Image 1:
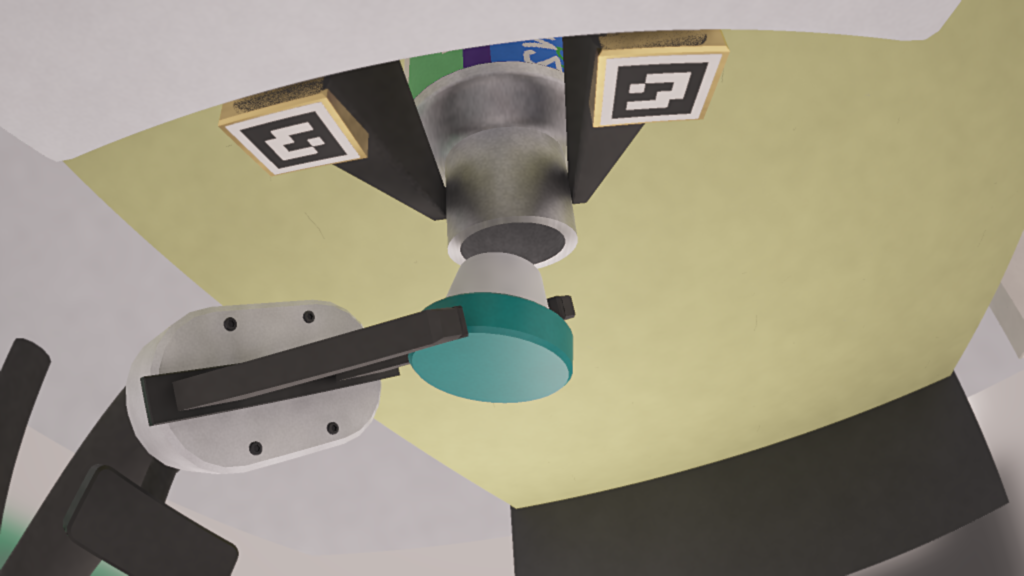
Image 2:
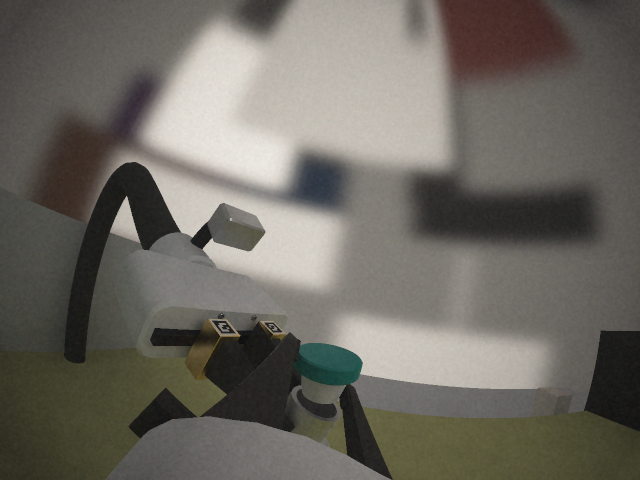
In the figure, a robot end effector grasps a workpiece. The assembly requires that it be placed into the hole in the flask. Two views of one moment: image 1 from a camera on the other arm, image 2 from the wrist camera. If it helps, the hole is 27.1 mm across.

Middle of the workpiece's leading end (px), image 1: (499, 278)
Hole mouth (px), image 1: (512, 247)
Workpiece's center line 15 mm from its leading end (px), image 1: (494, 330)
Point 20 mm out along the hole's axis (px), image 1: (520, 322)
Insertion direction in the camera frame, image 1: [-0.08, -0.94, 0.34]
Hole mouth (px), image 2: (316, 402)
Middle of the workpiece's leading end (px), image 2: (320, 394)
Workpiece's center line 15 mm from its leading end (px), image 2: (325, 372)
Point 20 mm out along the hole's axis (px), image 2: (333, 377)
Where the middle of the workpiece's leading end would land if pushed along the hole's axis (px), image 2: (313, 404)
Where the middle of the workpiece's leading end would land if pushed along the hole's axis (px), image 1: (497, 249)
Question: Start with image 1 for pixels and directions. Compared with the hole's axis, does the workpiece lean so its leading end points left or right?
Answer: Right
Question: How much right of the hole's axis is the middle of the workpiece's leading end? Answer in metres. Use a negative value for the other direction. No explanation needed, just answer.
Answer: -0.0041
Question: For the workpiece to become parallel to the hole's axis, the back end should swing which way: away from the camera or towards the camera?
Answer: Away
